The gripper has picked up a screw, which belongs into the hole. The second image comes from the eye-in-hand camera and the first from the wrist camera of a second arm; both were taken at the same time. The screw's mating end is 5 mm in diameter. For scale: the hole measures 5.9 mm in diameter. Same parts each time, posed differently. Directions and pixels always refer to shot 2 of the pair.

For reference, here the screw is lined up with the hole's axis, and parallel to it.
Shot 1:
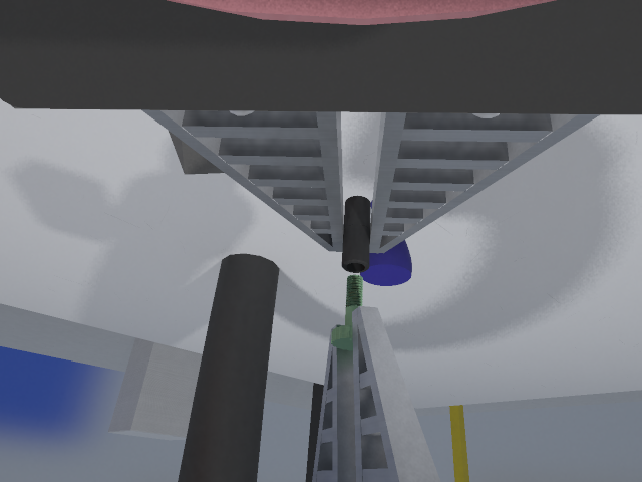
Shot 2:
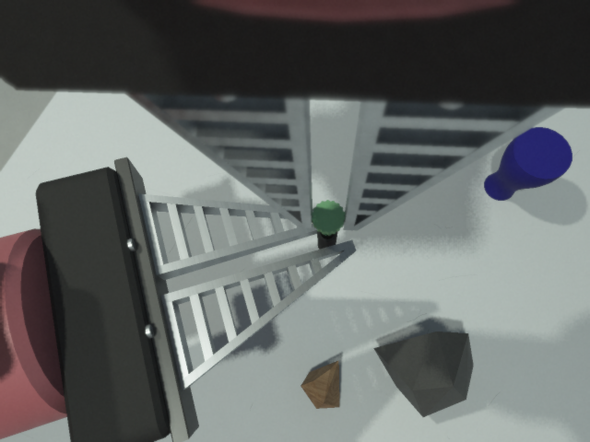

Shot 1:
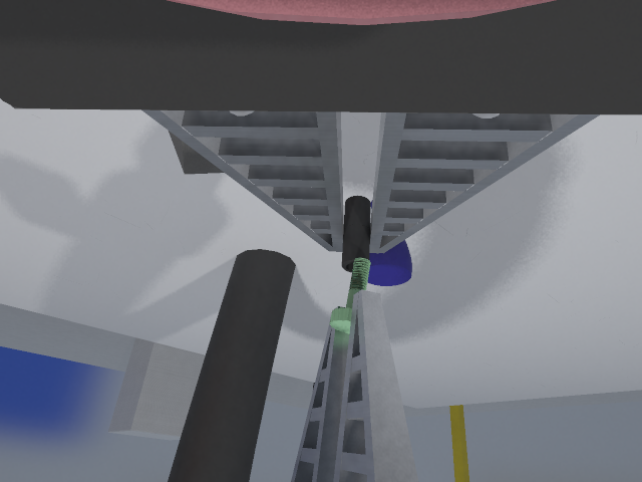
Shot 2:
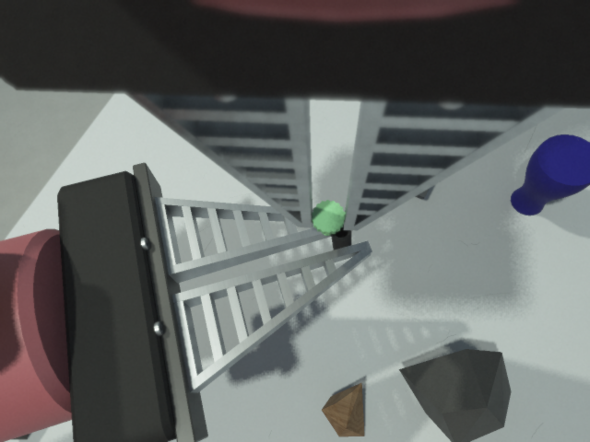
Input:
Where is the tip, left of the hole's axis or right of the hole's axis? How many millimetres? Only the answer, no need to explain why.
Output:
Left, 5 mm

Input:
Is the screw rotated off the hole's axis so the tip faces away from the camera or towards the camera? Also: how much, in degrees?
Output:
Away, 7 deg

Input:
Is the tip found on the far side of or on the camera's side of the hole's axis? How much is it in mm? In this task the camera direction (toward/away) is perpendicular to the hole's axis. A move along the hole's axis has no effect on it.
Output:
Far side, 1 mm

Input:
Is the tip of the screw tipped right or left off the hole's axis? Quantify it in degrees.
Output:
Left, 4 deg
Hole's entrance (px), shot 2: (341, 230)
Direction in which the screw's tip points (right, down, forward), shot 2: [0.07, 0.27, 0.96]
